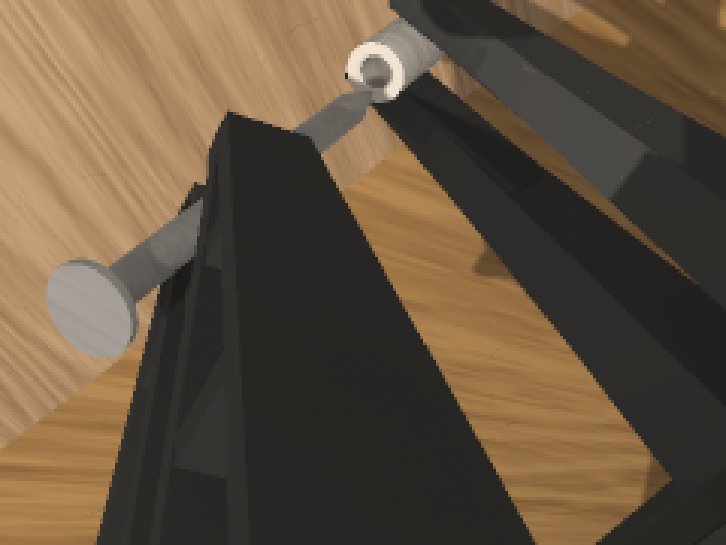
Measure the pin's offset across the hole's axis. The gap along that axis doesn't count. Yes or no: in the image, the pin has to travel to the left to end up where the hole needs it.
Yes
